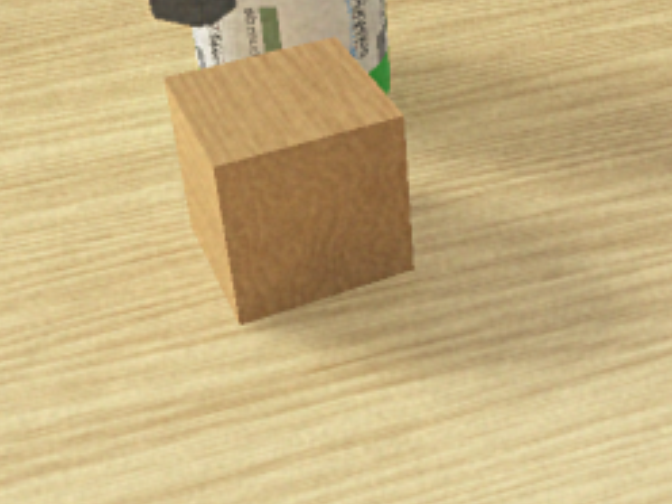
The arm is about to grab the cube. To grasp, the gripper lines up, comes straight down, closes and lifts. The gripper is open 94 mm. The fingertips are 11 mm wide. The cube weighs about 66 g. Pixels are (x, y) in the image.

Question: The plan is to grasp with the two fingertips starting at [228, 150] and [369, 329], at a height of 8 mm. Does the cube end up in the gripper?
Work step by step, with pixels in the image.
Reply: Way in: clear.
The fingers overlap it by 40 mm from their tips.
Width at the pads: 48 mm
Once gripped, the pads press on it head-on.
Weight: about 66 g
Center of mass: [289, 174], 3 mm horizontally from the middle of where it's gripped
The pads can hold that.
Answer: Yes
